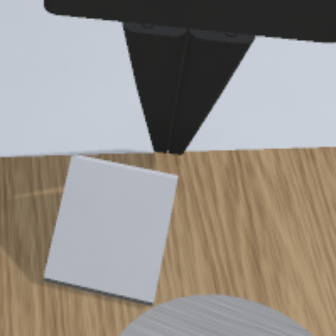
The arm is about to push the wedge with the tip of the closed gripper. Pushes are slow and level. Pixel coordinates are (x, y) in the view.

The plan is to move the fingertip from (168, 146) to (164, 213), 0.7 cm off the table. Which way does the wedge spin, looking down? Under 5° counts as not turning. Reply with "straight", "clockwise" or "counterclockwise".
clockwise

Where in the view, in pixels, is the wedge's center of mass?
(113, 221)

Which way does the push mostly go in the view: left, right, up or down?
down
